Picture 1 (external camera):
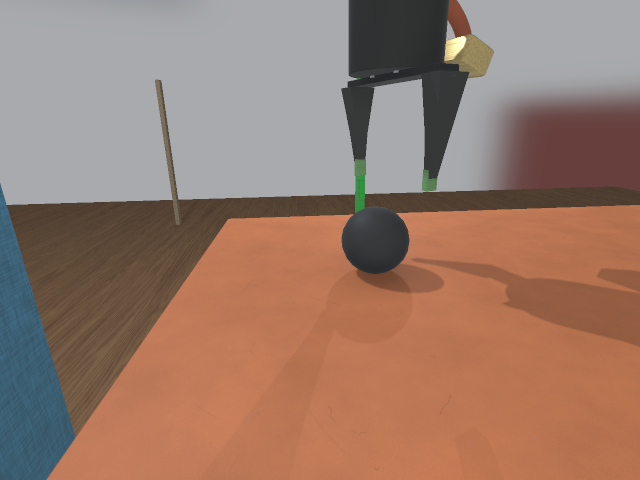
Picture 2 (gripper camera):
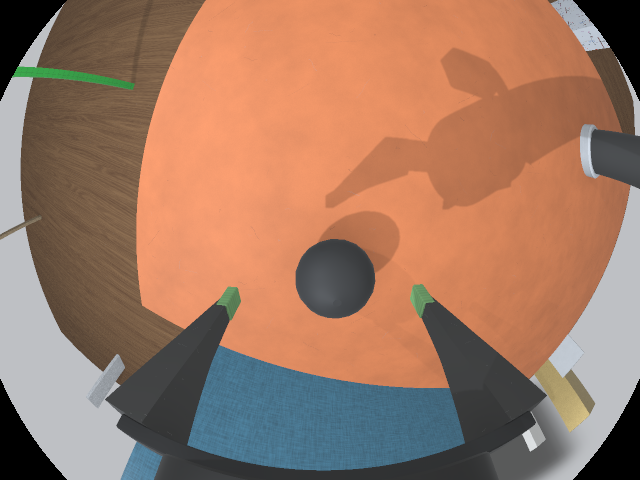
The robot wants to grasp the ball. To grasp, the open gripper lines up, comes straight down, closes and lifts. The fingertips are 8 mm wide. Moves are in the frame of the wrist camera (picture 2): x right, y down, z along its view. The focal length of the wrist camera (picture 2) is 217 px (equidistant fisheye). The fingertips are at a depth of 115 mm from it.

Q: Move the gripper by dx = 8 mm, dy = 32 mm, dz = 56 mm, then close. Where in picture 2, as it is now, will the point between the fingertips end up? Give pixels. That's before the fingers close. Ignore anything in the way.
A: (333, 316)

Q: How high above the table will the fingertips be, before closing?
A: 44 mm

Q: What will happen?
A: It slips out as the fingers close.

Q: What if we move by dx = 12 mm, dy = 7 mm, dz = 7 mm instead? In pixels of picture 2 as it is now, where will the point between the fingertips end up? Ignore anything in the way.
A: (345, 304)

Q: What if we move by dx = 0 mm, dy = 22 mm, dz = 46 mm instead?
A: (323, 308)

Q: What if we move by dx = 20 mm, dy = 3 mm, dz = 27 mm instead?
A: (353, 289)

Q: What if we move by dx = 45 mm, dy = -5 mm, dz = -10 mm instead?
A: (411, 288)

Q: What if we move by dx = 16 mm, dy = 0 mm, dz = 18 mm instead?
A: (350, 288)

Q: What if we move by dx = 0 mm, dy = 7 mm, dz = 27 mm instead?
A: (324, 296)

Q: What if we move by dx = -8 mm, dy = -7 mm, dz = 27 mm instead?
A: (313, 276)
